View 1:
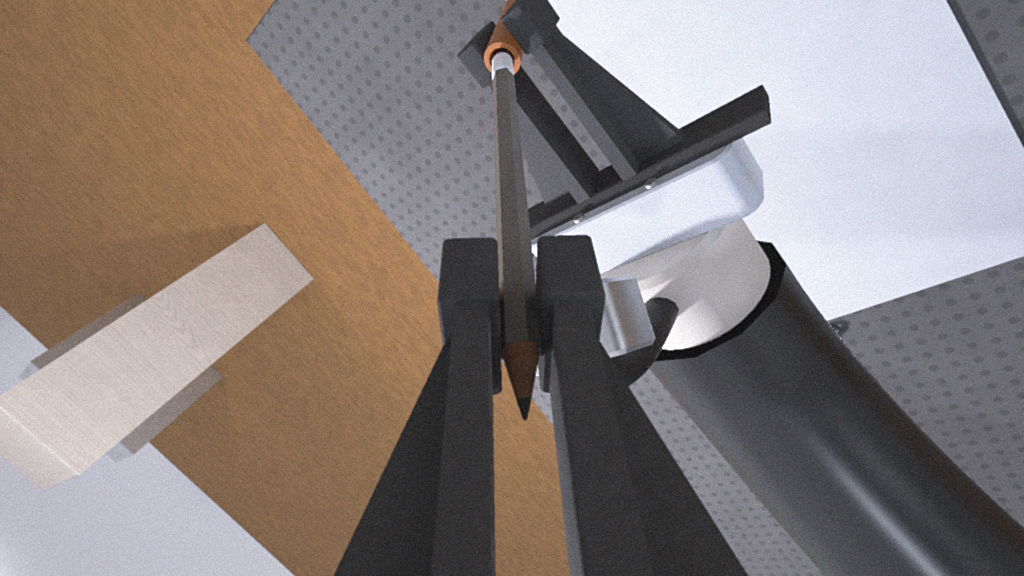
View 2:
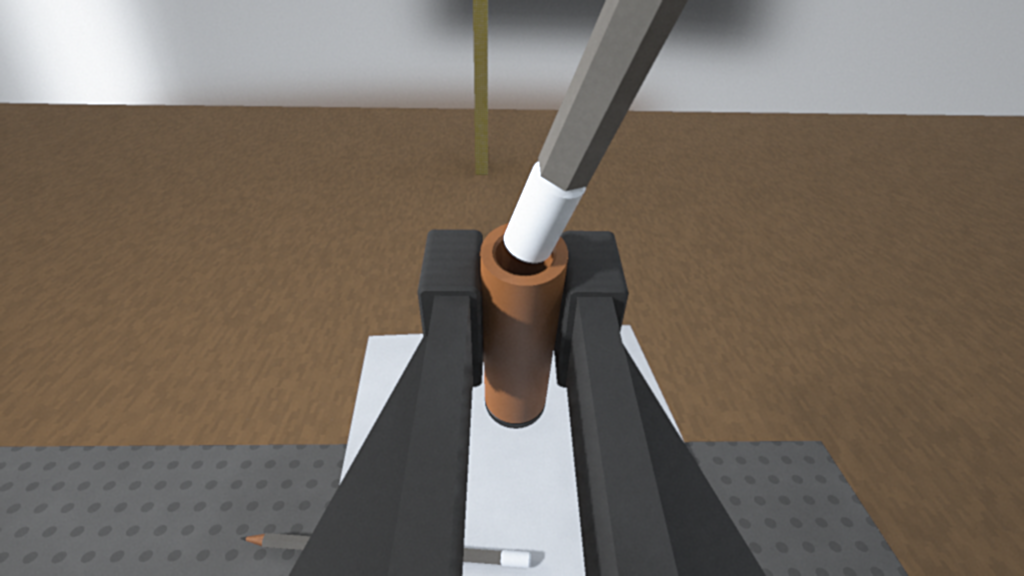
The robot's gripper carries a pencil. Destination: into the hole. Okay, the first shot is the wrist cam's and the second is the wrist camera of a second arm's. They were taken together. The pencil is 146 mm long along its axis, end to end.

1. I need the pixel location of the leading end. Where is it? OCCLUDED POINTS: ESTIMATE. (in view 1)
(502, 62)
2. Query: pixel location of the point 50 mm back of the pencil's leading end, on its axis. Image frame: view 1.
(506, 126)
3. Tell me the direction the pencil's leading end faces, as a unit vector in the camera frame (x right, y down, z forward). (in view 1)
[-0.04, -0.65, 0.76]
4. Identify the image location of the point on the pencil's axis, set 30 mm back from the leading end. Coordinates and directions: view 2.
(616, 61)
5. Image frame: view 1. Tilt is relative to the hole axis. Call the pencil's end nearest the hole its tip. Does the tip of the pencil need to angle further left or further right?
Further right
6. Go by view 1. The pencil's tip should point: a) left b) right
b
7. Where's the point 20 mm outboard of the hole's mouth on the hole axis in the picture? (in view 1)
(490, 91)
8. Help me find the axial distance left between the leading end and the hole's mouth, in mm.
1.1 mm
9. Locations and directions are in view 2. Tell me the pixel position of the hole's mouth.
(524, 251)
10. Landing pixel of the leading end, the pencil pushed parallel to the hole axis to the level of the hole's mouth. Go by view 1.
(502, 60)
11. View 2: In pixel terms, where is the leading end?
(526, 247)
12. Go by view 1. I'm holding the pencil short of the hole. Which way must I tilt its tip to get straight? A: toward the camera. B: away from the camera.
A
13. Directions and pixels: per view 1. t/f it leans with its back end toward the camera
true
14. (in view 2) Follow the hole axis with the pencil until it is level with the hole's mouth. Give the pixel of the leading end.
(525, 252)
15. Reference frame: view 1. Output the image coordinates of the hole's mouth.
(502, 60)
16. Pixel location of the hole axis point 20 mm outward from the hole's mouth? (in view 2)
(531, 136)
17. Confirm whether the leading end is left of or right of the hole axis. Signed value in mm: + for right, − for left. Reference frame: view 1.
0.2
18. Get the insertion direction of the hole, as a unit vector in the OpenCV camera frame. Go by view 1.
[0.18, -0.76, 0.63]
